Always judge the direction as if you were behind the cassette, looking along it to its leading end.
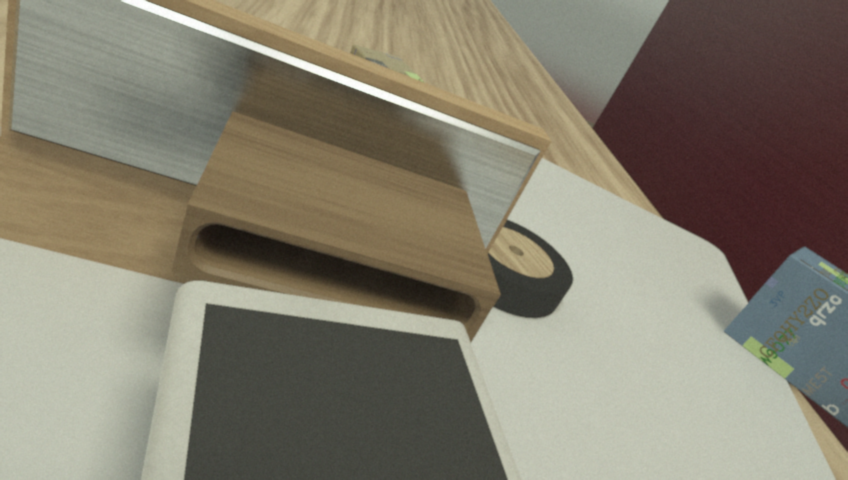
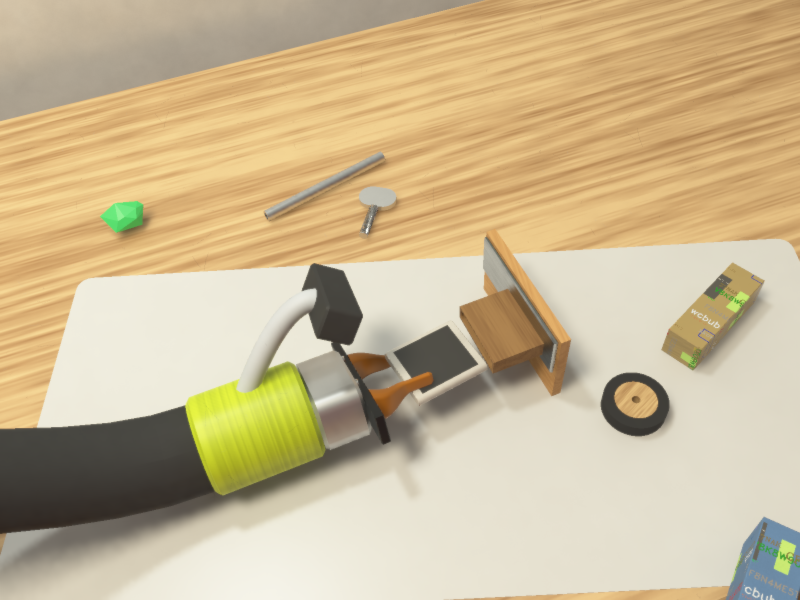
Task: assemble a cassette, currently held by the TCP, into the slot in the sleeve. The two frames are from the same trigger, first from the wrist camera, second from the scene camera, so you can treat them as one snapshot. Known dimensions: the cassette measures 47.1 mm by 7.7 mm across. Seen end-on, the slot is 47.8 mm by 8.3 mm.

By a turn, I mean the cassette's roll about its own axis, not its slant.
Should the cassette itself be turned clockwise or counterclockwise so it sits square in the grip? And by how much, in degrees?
counterclockwise, 24.9°

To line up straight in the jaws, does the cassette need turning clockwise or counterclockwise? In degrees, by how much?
counterclockwise, 24.9°
